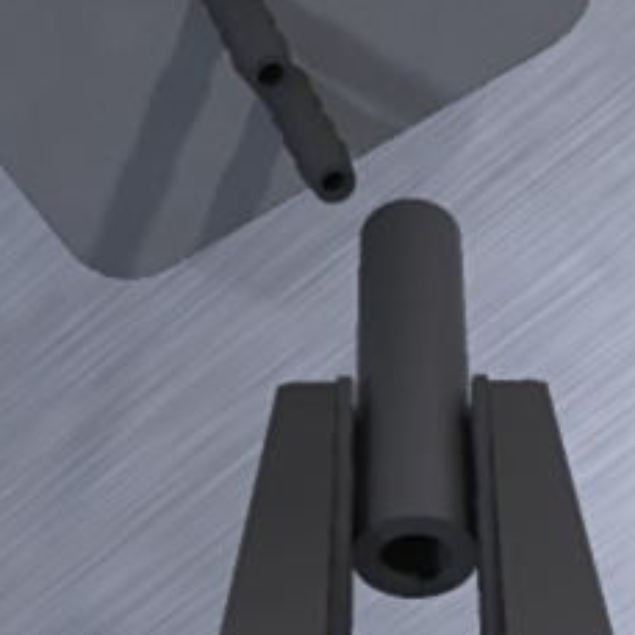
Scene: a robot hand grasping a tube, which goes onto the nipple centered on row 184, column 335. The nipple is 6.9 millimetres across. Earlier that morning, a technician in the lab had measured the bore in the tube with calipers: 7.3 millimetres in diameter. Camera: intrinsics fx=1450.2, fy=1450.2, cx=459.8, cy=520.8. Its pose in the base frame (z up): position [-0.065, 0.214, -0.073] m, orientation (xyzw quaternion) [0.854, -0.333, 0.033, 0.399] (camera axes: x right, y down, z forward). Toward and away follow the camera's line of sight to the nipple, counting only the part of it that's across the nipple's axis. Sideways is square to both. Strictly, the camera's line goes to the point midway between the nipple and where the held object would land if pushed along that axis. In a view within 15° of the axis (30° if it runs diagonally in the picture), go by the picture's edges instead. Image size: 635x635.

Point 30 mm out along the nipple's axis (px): (409, 325)
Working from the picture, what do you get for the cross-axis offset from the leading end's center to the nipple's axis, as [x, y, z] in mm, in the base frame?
[-2.8, 9.2, 0.0]
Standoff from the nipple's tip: 5.7 mm
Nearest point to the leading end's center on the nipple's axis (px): (347, 208)
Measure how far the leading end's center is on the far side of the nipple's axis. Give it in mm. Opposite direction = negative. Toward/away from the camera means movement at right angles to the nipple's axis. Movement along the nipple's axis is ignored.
8.3
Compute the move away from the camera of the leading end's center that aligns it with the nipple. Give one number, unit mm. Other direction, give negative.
-8.3
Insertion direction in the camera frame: [-0.32, -0.66, 0.68]
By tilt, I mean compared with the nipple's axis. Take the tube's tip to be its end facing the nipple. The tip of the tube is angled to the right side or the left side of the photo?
It is angled to the right side.
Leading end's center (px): (410, 239)
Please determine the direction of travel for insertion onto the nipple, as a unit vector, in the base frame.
[0.00, 0.00, -1.00]
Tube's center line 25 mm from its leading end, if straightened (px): (478, 359)
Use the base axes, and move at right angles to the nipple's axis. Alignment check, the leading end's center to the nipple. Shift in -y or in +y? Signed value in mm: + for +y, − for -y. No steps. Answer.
9.2
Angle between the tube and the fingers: 0°
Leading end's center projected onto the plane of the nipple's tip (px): (396, 215)
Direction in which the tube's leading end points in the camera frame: [-0.03, -0.74, 0.67]
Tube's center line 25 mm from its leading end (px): (412, 377)
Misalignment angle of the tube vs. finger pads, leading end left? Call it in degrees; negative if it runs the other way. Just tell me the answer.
0
